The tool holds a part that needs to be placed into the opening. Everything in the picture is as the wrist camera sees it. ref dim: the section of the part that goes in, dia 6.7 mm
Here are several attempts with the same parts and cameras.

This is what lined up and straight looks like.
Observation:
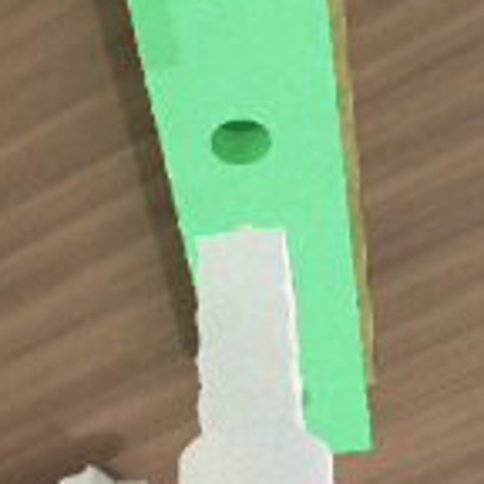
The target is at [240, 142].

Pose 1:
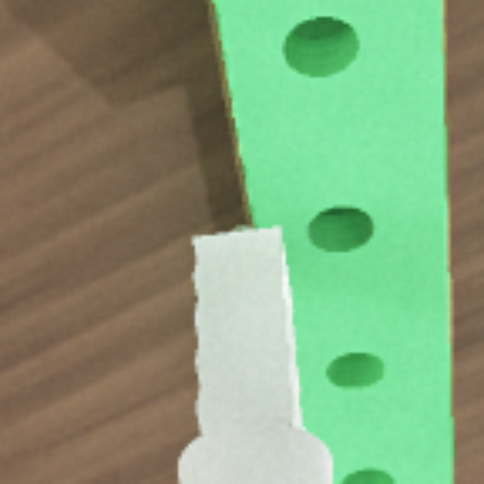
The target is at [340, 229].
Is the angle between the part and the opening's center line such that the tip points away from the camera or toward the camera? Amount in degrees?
0°
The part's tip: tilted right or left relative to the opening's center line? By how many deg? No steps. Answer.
0°
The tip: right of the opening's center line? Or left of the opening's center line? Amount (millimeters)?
left, 11.3 mm

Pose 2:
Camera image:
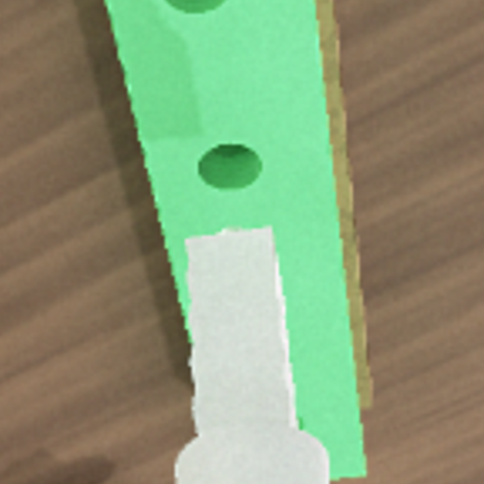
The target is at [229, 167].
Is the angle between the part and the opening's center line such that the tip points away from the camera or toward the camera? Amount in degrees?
0°
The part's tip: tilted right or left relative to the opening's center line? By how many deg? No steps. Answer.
left, 2°
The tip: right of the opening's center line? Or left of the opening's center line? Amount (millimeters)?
right, 0.1 mm

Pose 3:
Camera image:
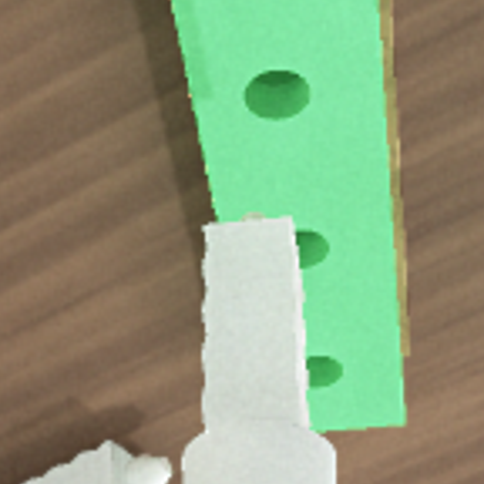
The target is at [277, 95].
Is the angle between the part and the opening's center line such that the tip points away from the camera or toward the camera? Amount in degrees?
toward, 2°
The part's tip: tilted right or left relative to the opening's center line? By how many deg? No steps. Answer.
right, 1°
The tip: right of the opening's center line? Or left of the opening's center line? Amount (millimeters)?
left, 3.3 mm

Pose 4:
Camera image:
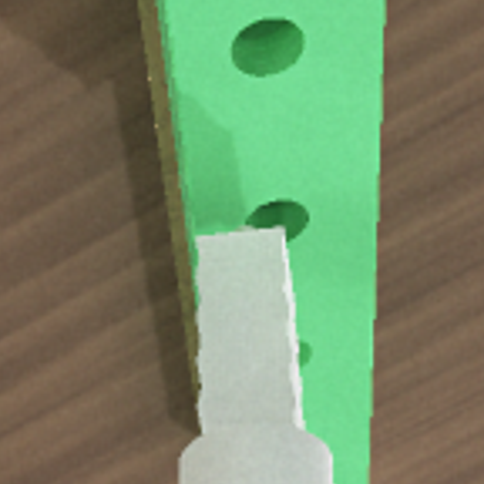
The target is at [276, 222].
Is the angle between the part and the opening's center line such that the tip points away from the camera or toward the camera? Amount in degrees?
away, 3°
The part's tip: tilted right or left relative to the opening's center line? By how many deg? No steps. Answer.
right, 8°
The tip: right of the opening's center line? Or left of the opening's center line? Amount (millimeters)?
left, 3.9 mm

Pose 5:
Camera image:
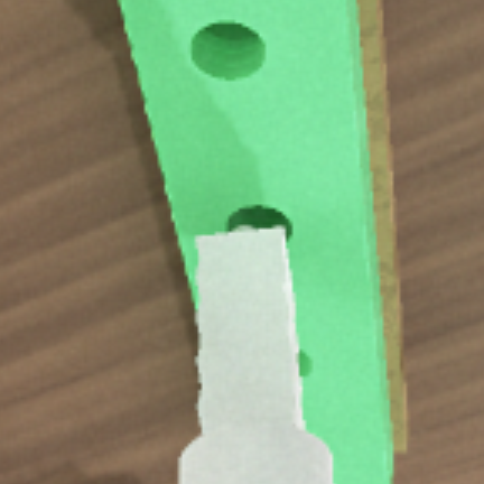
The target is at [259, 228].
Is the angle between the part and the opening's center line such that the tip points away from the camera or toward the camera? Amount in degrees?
away, 3°
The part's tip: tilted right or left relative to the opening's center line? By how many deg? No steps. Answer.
left, 6°
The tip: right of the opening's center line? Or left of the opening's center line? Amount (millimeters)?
left, 1.5 mm

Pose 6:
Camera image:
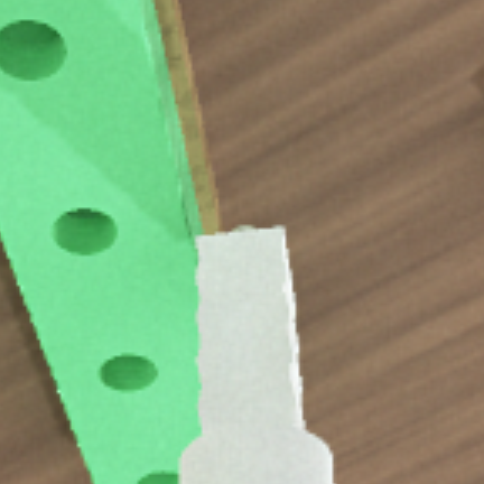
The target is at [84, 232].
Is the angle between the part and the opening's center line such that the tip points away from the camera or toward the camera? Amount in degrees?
toward, 1°
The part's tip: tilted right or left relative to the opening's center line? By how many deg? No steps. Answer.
right, 2°
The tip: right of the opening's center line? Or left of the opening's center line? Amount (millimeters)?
right, 18.5 mm

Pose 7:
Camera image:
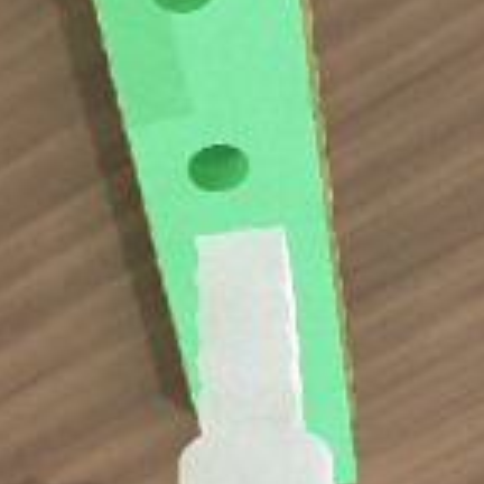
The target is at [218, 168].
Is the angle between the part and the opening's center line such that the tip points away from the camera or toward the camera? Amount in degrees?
toward, 3°
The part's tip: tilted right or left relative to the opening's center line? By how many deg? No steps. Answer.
right, 4°
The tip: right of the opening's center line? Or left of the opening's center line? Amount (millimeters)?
right, 2.1 mm
